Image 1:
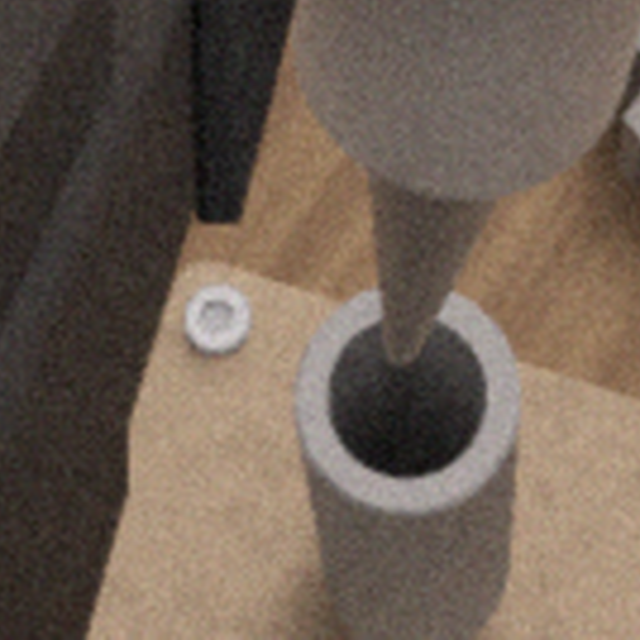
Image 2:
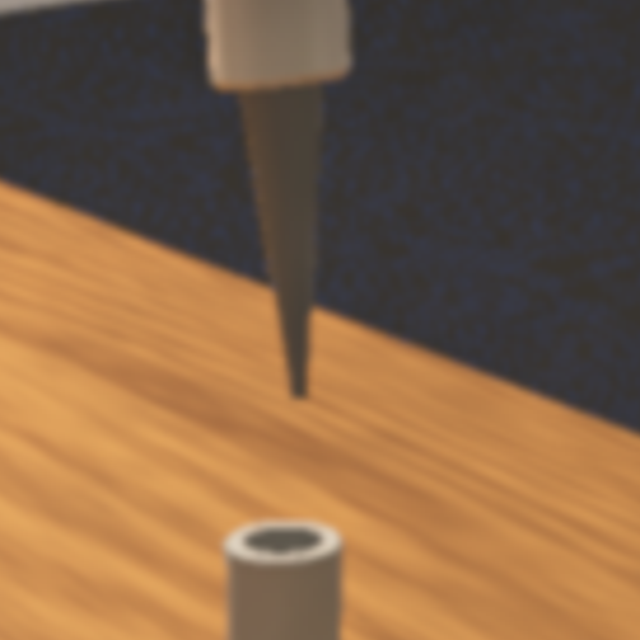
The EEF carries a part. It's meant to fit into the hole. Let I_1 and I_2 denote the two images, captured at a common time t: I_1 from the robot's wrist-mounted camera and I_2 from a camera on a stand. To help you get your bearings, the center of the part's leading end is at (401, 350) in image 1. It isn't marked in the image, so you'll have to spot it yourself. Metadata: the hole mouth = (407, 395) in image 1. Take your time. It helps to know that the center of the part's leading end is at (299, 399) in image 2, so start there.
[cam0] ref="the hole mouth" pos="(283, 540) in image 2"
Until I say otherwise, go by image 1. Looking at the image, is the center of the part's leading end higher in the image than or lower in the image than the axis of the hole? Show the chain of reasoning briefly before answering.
Tip at (401, 350), hole at (407, 395)
Gap along the axis ≈ 21.2 mm
Pushed straight in, it lands at (406, 432)
Its miss has a component of 36.5 px down in the image
Scale that way ≈ 13.97 px/mm
Offset = 36.5 / 13.97 = 2.6 mm
=> Lower

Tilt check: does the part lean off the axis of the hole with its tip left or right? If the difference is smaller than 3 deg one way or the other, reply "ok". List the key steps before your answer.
Tip at (401, 350)
30 mm back along its center line: (439, 152)
If it were straight, that would be at (391, 202)
The difference has a component of 47.0 px right
At about 17.13 px/mm, that's 47.0 / 17.13 = 2.7 mm
Its back end leans asin(2.7 / 30) = 5° that way, so its tip points left
=> Left

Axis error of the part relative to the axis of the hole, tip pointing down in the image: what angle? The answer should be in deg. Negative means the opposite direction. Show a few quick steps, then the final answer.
Tip at (401, 350)
30 mm back along its center line: (439, 152)
If it were straight, that would be at (391, 202)
The difference has a component of 51.8 px up in the image
At about 16.8 px/mm, that's 51.8 / 16.8 = 3.1 mm
Its back end leans asin(3.1 / 30) = 6° that way, so its tip points down in the image
=> +6
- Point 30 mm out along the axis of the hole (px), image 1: (399, 270)
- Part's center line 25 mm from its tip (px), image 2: (288, 218)
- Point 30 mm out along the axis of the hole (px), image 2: (282, 336)
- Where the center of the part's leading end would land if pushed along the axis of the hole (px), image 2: (299, 542)
